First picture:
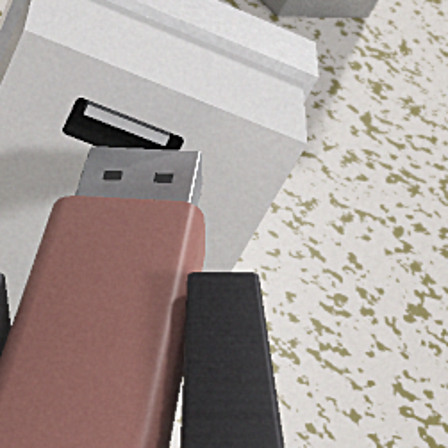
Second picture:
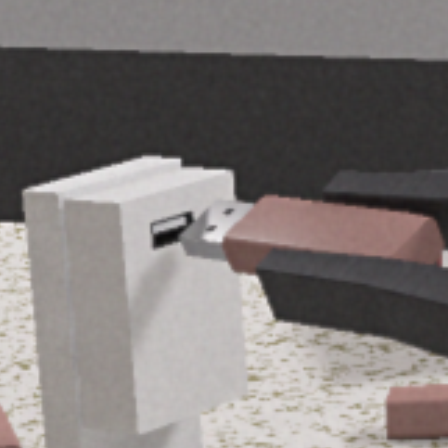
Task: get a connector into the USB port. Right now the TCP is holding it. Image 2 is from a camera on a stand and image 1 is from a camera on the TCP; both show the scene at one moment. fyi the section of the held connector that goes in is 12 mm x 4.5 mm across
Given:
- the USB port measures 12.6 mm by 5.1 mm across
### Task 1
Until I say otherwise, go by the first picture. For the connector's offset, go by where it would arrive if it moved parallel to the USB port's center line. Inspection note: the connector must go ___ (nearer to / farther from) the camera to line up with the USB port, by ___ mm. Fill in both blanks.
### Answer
Nearer to, 0.7 mm
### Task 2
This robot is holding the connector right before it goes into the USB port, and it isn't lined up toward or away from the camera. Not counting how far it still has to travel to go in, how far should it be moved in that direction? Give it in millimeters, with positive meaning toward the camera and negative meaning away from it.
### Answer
+0.7 mm
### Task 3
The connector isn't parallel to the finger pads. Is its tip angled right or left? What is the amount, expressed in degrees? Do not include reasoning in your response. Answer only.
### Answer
Right, 5°
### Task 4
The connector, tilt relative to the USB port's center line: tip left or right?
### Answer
Right
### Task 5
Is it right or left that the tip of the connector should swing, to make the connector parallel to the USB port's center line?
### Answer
Left
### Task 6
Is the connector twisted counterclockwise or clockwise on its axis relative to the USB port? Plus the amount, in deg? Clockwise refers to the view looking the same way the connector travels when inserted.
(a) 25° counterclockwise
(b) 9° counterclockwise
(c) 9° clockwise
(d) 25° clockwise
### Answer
a
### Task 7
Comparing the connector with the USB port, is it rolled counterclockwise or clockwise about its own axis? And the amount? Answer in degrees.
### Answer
Counterclockwise, 25°
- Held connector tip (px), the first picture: [146, 165]
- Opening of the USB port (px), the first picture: [123, 135]
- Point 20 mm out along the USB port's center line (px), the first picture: [110, 244]
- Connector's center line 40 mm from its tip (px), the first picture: [80, 417]
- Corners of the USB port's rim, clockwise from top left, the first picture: [77, 95], [185, 138], [167, 173], [60, 132]
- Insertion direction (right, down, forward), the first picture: [0.00, -0.62, 0.78]
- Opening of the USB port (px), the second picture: [172, 230]
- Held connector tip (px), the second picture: [201, 227]
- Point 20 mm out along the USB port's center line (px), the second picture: [259, 236]
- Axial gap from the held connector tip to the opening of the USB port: 4.3 mm
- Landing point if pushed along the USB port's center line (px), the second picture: [182, 226]
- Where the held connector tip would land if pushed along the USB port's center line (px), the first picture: [148, 143]
